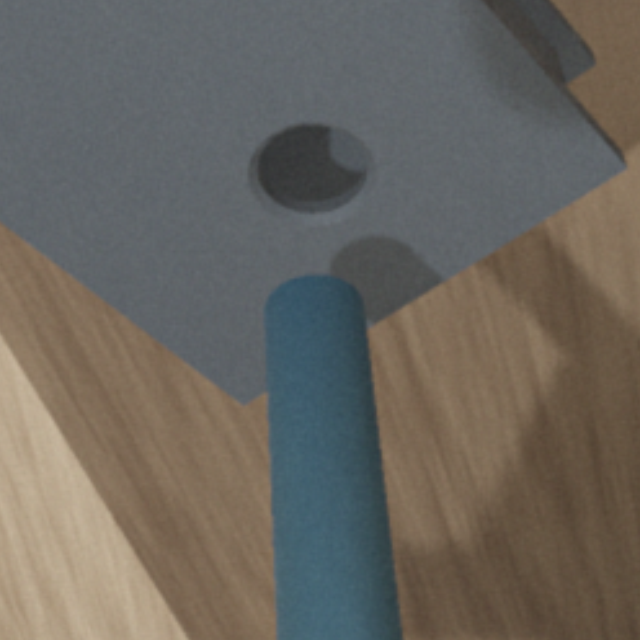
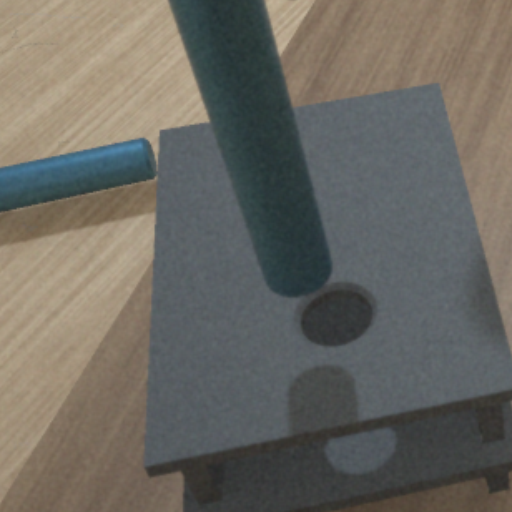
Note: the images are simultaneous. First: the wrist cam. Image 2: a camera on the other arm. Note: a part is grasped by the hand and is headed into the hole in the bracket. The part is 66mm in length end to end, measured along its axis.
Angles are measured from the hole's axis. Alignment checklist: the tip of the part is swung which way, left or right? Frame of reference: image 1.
left

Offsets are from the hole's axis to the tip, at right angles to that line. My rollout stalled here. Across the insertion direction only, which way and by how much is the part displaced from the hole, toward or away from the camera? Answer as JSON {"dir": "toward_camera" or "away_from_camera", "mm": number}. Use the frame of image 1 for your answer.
{"dir": "away_from_camera", "mm": 4}

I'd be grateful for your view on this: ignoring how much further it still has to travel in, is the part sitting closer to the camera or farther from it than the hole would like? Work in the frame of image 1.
farther

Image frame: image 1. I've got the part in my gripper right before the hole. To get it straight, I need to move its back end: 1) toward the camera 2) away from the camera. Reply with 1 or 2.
1
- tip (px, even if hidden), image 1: (313, 305)
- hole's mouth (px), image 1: (312, 175)
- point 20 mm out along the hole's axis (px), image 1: (314, 342)
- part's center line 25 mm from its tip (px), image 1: (334, 572)
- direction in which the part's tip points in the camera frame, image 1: [-0.08, -0.71, 0.70]
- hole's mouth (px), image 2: (335, 314)
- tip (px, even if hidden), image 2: (299, 273)
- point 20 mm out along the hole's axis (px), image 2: (305, 203)
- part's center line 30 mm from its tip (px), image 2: (241, 80)
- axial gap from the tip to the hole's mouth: 12 mm
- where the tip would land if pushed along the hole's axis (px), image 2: (318, 335)
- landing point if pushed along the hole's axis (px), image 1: (312, 211)

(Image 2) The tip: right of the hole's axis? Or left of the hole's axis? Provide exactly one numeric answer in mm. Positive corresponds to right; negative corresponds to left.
-3

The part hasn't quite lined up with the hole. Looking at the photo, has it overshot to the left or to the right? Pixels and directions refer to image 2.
It has overshot to the left.

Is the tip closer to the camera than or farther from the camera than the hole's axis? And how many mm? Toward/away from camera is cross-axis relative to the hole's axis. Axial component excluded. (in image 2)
closer, 3 mm

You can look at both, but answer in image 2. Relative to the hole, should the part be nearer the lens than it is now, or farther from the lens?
Farther
